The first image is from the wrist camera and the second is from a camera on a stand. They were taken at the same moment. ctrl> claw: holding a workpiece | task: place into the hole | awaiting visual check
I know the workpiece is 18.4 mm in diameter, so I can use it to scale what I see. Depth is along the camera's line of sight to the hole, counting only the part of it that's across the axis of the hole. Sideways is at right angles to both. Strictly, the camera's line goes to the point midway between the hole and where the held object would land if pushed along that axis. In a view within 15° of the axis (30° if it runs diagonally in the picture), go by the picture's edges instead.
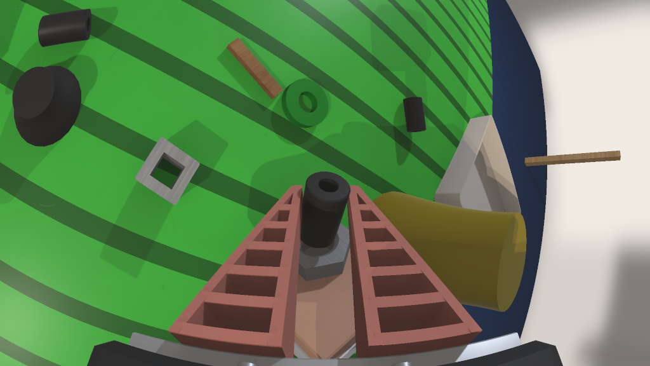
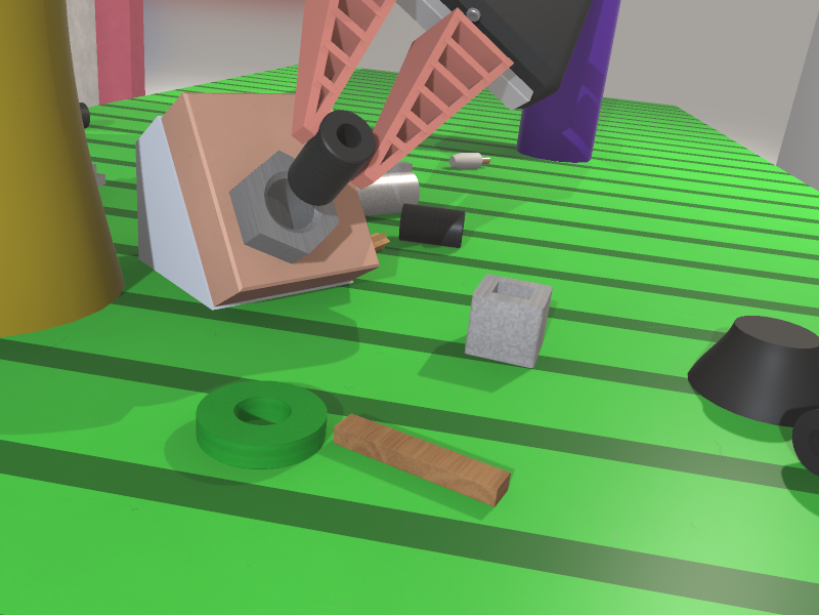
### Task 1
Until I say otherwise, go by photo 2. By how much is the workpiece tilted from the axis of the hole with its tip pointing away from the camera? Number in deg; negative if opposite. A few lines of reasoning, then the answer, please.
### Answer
Tip at (313, 181)
30 mm back along its center line: (348, 135)
If it were straight, that would be at (363, 145)
The difference has a component of 5.4 px nearer to the camera
At about 2.38 px/mm, that's 5.4 / 2.38 = 2.3 mm
Its tail end leans asin(2.3 / 30) = 4° that way, so its tip points further from the camera
So: 4
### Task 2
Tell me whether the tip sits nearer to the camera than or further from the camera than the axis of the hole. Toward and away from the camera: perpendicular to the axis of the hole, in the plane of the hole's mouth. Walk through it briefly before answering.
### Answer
Photo 2: tip at (313, 181), hole at (293, 201)
Photo 1: tip at (316, 232), hole at (316, 238)
Let g be the gap along the axis, d the offset away from photo 2's camera, and s the offset downward in photo 2
s ≈ -1.8 mm
In photo 2 it looks 9.5 mm out along the axis: 0.6 g + 0.8 d = 9.5
In photo 1 it looks 3.0 mm out along the axis: 0.61 g - 0.72 d + 0.33 s = 3.0
Solving: g = 10.6 mm, d = 4.0 mm
So: Further
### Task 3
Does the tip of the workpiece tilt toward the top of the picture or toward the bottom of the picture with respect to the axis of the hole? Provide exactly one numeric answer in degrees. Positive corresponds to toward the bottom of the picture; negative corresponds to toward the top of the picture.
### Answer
9
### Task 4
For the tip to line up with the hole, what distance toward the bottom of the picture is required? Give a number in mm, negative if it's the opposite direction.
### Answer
1.8
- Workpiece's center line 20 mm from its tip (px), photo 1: (324, 203)
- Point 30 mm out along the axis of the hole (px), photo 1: (315, 196)
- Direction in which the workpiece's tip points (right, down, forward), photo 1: [-0.18, 0.75, 0.64]
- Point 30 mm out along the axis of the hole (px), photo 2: (340, 169)
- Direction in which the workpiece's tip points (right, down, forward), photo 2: [-0.46, 0.32, 0.83]
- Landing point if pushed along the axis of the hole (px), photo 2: (298, 192)
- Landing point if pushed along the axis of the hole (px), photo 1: (317, 245)
